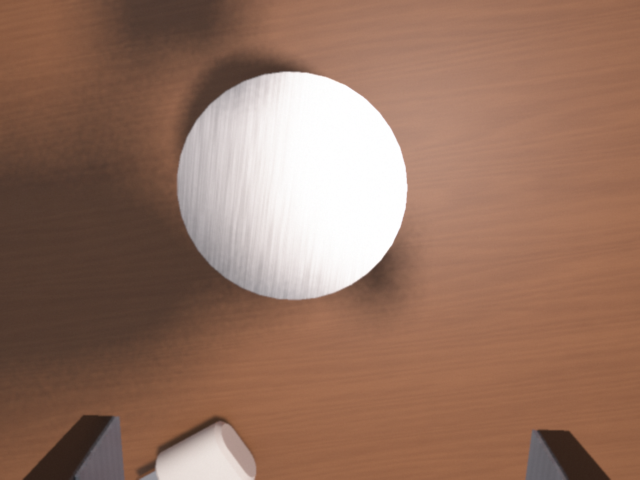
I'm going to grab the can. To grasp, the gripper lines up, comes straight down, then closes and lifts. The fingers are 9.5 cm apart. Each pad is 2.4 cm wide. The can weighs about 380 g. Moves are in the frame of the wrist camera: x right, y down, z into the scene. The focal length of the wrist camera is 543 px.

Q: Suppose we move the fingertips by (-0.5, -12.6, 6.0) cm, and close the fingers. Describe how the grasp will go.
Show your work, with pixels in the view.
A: Open fingertips: (171, 27) and (446, 33)
Their height above the table: 8.3 cm
Way in: clear.
Between the pads: nothing. They close 0.3 cm to the side of it.
Answer: The fingers miss it, and close on air.

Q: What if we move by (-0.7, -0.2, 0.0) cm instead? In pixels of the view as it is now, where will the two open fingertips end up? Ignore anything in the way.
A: (93, 450) and (495, 463)

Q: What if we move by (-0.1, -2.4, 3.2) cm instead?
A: (159, 335) and (482, 344)

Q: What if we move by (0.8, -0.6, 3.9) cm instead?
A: (195, 387) and (504, 397)
